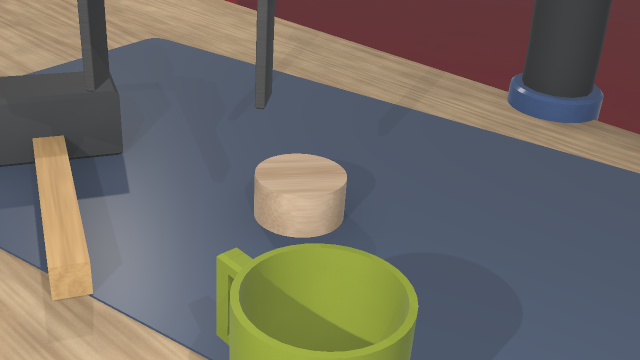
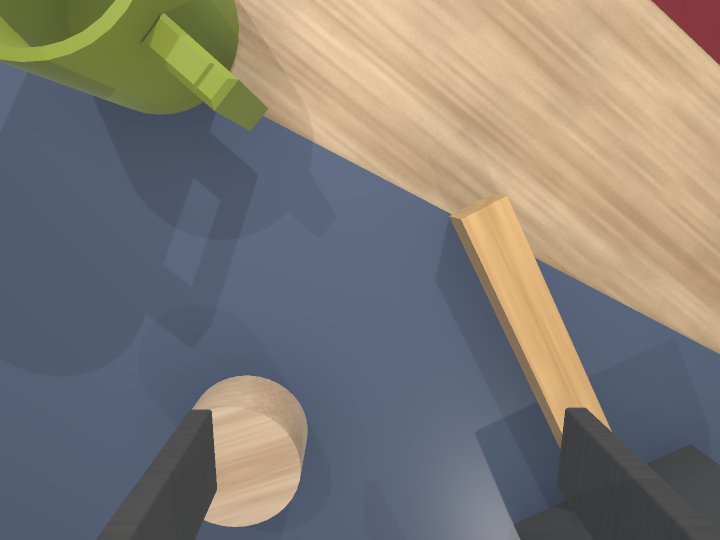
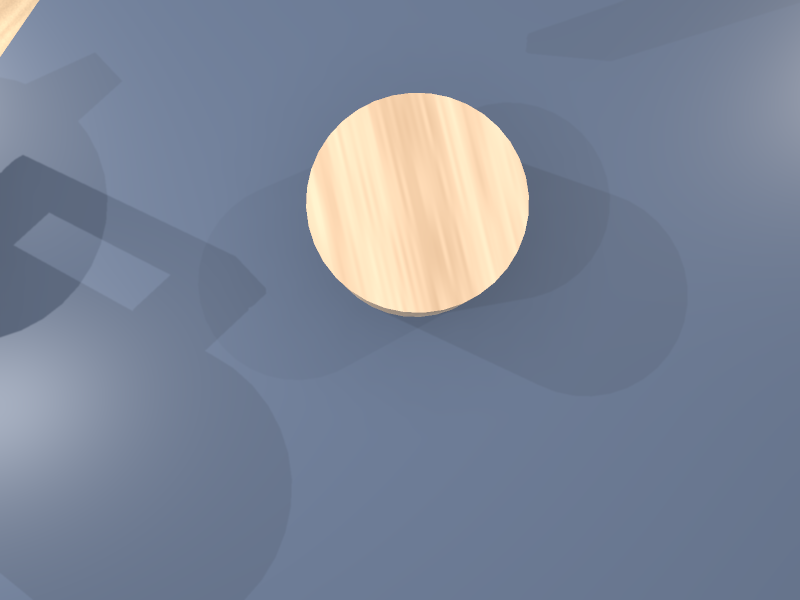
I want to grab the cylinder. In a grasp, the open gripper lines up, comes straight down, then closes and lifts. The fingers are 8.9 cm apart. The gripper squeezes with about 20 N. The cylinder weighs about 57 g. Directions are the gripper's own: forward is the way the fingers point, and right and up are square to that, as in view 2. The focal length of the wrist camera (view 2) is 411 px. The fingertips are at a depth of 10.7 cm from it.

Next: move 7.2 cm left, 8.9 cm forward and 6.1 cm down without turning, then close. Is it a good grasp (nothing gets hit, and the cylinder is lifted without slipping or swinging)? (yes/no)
yes

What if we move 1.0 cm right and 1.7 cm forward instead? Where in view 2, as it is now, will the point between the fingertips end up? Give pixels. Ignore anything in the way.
(415, 411)

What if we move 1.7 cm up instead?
(390, 386)

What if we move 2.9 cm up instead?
(391, 342)
